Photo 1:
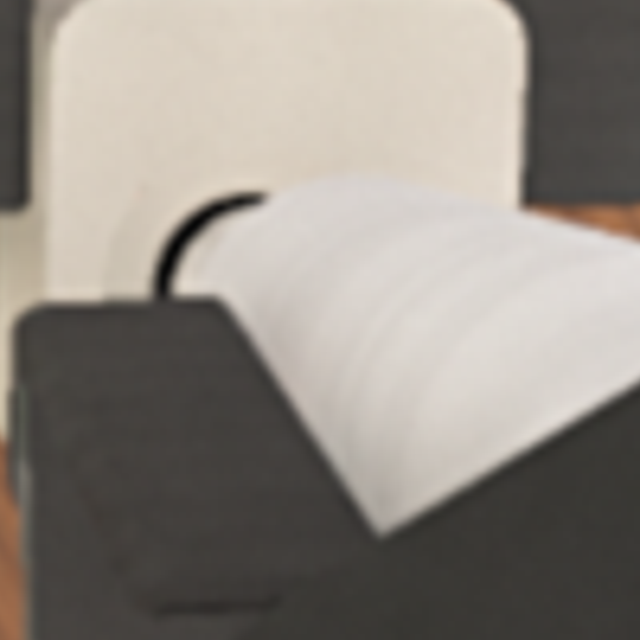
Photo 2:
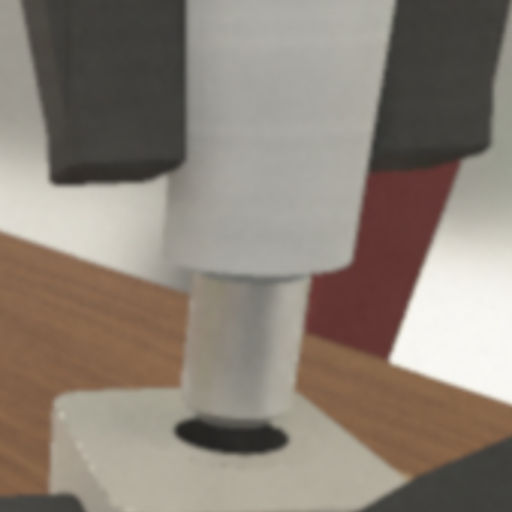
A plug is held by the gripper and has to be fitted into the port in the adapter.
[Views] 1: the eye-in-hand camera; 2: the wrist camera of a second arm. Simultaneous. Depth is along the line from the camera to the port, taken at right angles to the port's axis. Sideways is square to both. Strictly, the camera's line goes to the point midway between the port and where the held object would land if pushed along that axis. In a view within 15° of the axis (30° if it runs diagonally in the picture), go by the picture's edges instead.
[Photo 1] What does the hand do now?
It's lined up and straight, so slide it straight in.
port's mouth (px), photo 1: [246, 286]
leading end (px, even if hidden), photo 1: [257, 291]
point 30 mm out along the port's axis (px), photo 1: [477, 401]
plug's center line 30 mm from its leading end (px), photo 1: [497, 411]
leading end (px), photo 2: [233, 414]
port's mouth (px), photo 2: [230, 434]
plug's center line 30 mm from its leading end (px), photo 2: [280, 42]
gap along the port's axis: 0.2 cm
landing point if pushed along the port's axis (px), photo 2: [230, 434]
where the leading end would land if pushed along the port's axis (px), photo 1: [246, 286]
